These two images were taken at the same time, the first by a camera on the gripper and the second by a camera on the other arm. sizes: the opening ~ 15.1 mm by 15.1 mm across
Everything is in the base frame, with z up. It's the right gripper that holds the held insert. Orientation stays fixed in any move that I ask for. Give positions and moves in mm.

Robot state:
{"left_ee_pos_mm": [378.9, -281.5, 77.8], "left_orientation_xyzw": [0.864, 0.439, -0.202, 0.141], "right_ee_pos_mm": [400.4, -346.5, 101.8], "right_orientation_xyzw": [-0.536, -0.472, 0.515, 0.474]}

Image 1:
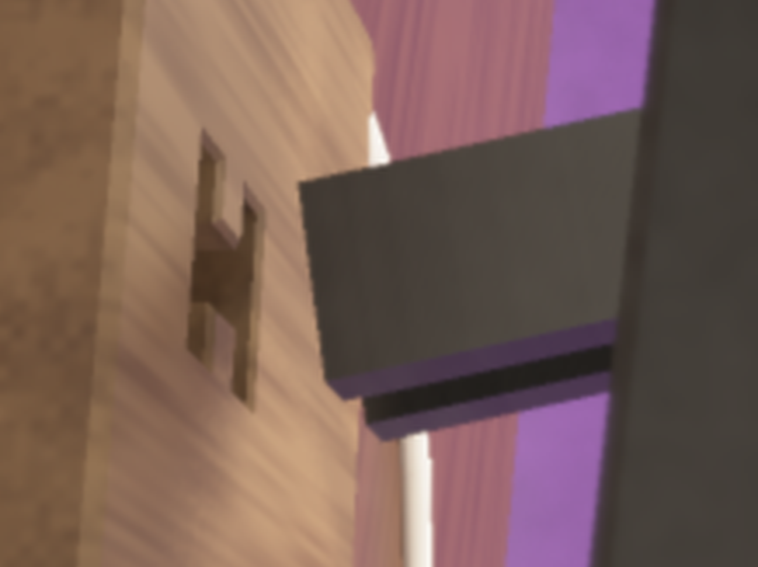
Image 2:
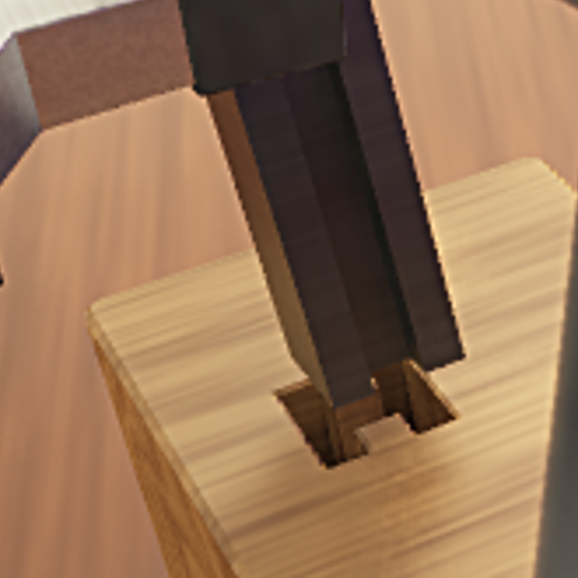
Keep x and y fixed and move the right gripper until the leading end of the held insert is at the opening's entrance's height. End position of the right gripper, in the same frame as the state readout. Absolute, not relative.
[400.4, -346.5, 94.0]

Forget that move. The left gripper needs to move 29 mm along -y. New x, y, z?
[378.9, -310.5, 77.8]
